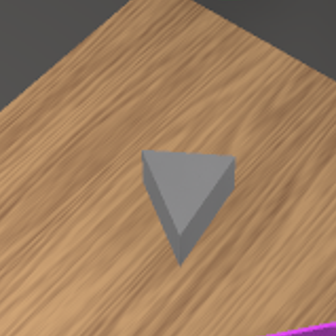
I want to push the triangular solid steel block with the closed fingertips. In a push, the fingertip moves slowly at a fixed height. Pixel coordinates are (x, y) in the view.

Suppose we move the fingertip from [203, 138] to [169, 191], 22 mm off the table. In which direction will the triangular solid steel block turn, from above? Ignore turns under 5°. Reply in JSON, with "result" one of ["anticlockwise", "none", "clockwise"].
{"result": "anticlockwise"}
